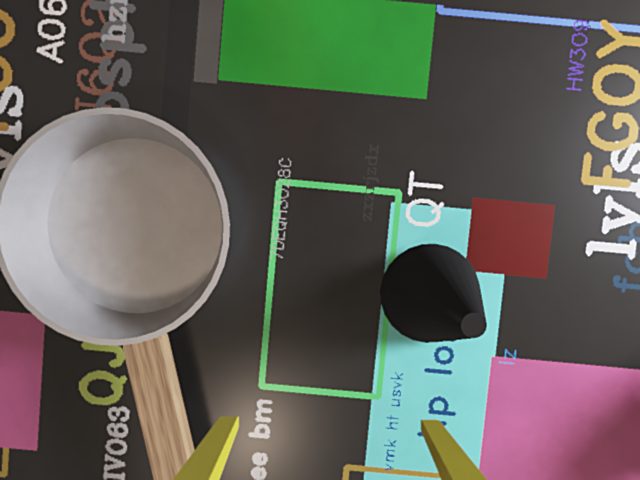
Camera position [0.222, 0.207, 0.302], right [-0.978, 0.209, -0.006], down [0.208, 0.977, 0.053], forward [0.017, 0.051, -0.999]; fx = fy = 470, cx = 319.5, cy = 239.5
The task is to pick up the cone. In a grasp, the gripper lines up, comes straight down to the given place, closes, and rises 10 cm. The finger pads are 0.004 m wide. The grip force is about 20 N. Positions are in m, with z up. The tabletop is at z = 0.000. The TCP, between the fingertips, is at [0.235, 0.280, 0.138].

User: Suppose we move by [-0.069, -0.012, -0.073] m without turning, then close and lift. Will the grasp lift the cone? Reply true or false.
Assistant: true

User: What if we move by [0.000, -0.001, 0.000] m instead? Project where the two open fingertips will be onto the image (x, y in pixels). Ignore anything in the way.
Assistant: [237, 418] and [419, 421]

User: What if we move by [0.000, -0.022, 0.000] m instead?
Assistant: [225, 362] and [408, 365]

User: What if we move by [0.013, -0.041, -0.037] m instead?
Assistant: [204, 298] and [354, 300]

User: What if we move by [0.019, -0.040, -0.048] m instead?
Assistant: [197, 300] and [340, 302]
